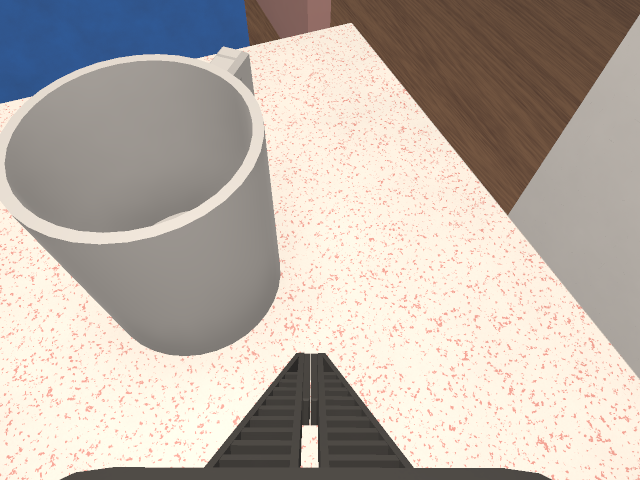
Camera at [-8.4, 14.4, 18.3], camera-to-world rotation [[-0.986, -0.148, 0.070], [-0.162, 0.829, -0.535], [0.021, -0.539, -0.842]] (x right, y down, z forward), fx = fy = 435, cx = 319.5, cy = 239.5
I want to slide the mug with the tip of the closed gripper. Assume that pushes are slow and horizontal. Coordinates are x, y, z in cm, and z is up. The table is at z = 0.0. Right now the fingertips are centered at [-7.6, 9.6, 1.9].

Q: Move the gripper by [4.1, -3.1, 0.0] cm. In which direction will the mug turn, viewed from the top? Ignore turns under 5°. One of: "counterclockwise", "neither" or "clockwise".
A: neither
